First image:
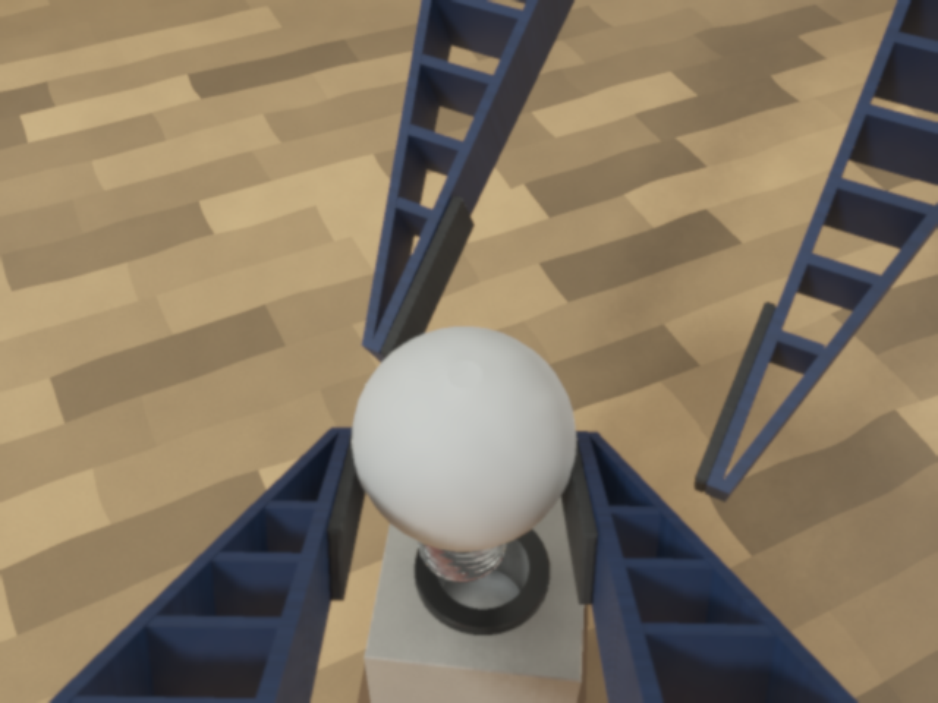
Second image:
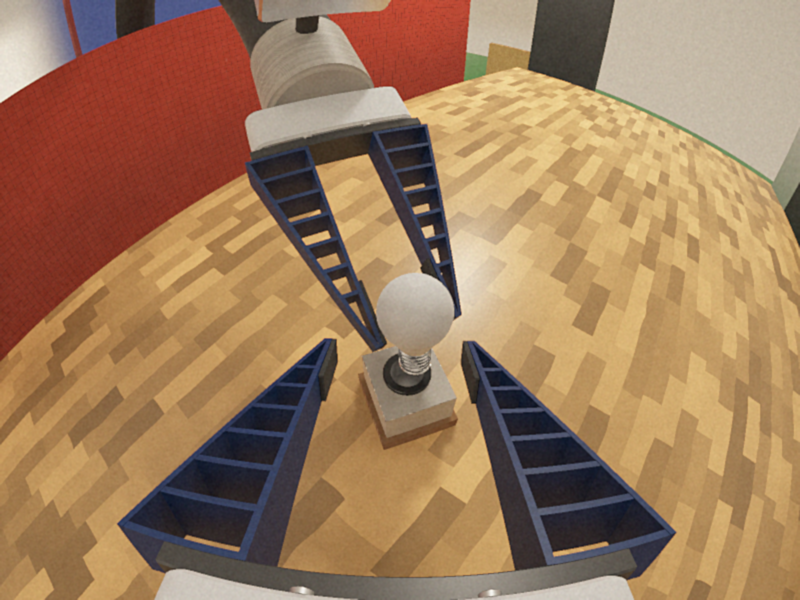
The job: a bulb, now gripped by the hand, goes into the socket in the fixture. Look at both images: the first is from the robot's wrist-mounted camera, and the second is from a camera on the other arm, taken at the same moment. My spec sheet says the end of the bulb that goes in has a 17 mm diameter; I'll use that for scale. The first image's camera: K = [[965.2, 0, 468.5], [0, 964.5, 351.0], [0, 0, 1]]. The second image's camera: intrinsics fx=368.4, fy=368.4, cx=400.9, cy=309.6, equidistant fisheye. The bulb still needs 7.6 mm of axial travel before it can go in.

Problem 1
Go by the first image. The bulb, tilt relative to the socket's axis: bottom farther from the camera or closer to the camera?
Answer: farther
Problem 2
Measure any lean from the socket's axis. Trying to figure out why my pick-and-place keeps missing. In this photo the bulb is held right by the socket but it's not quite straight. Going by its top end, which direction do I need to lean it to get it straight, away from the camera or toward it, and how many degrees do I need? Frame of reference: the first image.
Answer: Away from the camera, 5°
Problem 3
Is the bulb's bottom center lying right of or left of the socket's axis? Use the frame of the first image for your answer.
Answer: left
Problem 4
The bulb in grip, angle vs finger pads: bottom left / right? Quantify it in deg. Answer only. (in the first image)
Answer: 0°
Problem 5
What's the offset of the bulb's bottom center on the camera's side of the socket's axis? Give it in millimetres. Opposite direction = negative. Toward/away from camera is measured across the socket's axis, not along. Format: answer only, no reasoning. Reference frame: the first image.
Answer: -0.5
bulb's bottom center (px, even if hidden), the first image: [462, 542]
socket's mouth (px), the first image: [482, 565]
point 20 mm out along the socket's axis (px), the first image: [485, 509]
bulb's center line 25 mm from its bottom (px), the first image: [463, 477]
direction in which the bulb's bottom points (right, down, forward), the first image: [-0.01, 0.59, 0.81]
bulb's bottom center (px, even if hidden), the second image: [414, 362]
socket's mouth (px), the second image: [407, 371]
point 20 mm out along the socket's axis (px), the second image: [408, 351]
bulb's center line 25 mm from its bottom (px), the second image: [415, 331]
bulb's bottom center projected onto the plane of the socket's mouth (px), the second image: [414, 369]
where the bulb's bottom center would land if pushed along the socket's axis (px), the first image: [462, 562]
